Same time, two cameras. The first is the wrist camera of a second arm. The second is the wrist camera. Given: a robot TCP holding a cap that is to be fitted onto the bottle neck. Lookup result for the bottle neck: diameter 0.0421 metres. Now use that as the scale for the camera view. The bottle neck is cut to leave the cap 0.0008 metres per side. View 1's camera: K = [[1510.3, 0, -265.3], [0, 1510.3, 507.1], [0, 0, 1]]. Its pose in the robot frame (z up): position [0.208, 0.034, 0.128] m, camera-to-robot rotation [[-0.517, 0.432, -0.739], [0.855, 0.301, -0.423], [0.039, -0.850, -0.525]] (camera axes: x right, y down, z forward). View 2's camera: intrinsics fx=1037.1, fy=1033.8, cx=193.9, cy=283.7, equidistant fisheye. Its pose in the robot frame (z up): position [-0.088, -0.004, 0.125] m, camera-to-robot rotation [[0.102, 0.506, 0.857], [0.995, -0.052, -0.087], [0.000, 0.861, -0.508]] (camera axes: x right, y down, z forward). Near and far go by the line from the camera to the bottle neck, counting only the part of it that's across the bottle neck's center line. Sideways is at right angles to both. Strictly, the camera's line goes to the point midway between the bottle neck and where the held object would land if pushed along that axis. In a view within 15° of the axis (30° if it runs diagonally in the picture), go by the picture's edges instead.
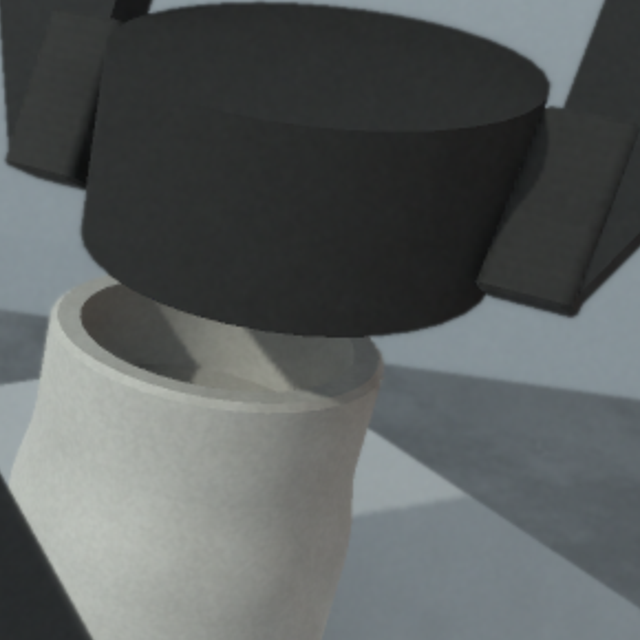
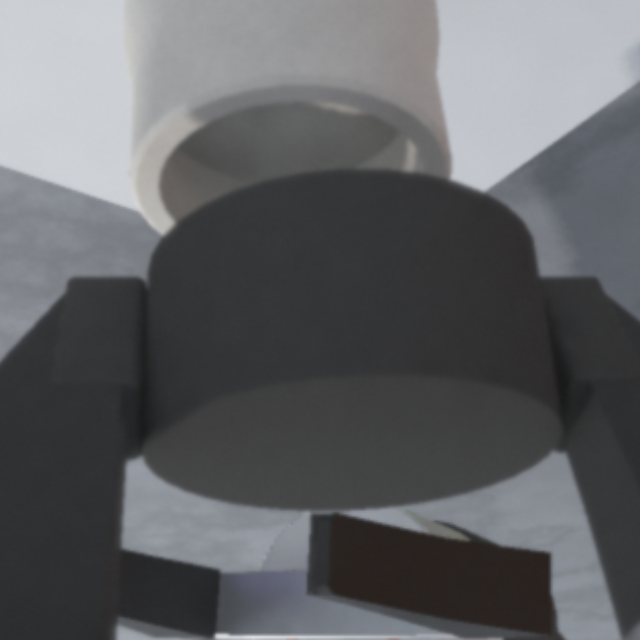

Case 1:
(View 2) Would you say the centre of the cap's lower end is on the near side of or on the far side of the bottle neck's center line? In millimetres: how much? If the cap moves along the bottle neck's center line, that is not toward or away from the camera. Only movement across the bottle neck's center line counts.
far side, 1.4 mm
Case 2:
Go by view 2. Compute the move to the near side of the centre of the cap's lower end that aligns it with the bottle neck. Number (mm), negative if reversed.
1.4
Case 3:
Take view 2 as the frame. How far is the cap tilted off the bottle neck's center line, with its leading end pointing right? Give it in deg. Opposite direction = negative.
1
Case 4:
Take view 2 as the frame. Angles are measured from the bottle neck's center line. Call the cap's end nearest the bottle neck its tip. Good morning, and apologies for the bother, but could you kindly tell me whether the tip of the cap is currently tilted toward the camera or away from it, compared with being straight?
Toward
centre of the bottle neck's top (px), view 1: [214, 330]
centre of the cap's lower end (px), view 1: [279, 249]
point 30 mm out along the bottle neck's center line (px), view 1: [266, 101]
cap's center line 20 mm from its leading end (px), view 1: [313, 88]
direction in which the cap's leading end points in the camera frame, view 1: [0.00, 0.83, 0.55]
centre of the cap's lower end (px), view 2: [342, 276]
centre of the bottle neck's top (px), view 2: [291, 188]
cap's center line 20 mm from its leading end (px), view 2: [351, 428]
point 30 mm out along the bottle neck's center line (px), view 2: [304, 400]
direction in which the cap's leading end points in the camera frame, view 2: [0.01, -0.88, 0.47]
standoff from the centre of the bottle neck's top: 13.0 mm
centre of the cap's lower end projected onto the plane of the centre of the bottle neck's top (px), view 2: [335, 191]
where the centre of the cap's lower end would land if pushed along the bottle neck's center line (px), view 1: [255, 344]
